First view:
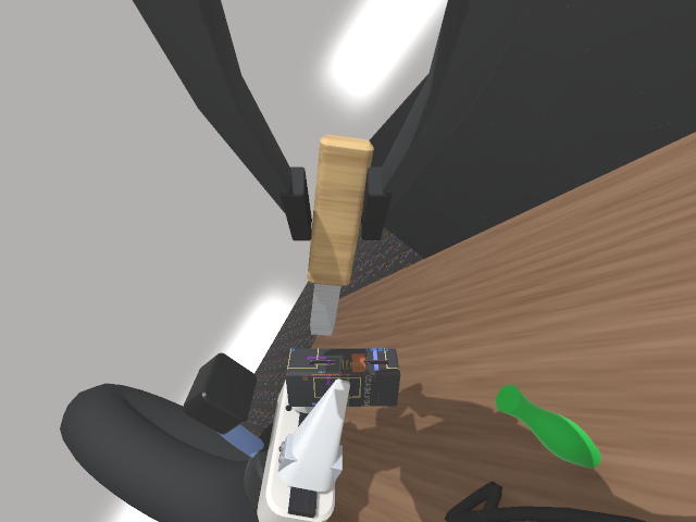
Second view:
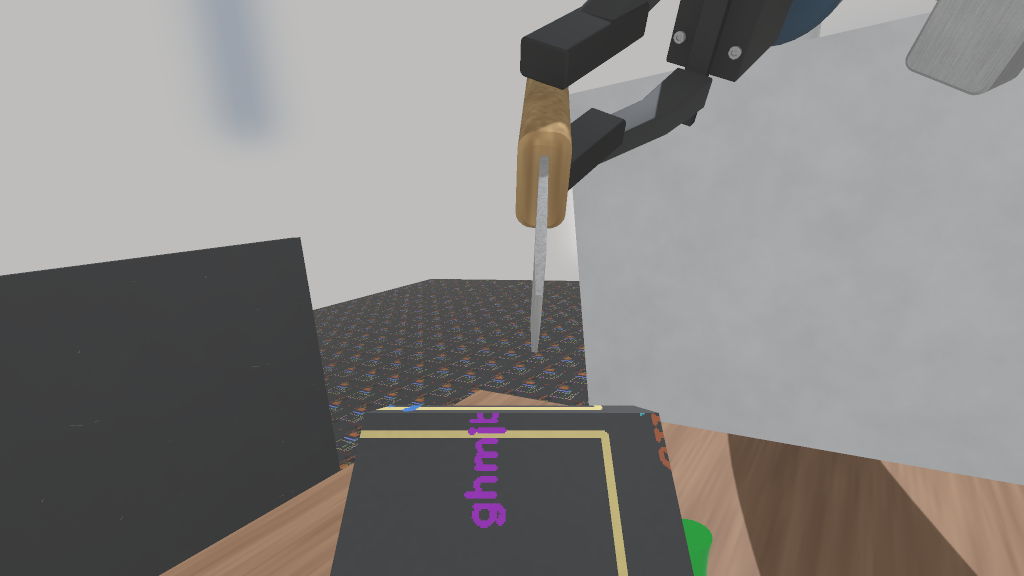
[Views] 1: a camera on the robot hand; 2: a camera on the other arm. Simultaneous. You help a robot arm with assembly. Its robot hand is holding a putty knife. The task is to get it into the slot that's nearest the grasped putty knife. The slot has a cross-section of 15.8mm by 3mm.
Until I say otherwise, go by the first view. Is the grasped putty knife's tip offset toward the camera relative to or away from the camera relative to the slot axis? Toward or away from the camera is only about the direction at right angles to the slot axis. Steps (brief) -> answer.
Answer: The first view: tip at [321, 334], slot at [322, 362]
The second view: tip at [536, 325], slot at [530, 498]
Let g be the gap along the axis, d the offset away from the first view's camera, and s the offset to the right in the first view
s ≈ -0.2 mm
In the first view it looks 16.5 mm out along the axis: 0.69 g + 0.72 d = 16.5
In the second view it looks 1.5 mm across the axis (right is positive): -0.99 d - 0.12 s = 1.5
Solving: g = 25.5 mm, d = -1.5 mm
=> toward

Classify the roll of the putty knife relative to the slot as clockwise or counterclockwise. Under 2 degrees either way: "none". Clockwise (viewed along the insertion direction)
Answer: none

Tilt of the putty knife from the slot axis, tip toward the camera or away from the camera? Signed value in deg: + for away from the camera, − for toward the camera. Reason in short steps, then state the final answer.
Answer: If it were straight, the putty knife would be seen about 48° from end-on
It's seen about 44° from end-on
Its back end leans 48 - 44 = 4° toward the camera, so its tip points away from the camera
=> +4

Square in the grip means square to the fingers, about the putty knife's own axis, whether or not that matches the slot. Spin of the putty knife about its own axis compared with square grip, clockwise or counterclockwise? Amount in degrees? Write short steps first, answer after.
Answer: Across its tip, its midline runs from [311, 333] to [330, 335]
Square in the fingers, that would run from [311, 333] to [330, 335]
So it's rolled about 0°
=> 0 degrees

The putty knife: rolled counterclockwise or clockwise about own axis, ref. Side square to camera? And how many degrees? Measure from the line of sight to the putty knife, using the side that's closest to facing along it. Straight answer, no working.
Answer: 4 degrees counterclockwise

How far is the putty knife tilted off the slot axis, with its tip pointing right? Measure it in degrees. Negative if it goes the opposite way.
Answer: -7

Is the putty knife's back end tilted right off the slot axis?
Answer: yes
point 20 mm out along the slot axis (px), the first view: [321, 339]
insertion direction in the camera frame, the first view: [-0.01, 0.86, 0.51]
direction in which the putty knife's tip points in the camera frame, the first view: [-0.14, 0.82, 0.56]
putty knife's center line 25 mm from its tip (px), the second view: [540, 231]
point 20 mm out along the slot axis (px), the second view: [527, 355]
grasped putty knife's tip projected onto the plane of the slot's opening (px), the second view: [543, 497]
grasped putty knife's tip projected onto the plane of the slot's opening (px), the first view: [322, 364]
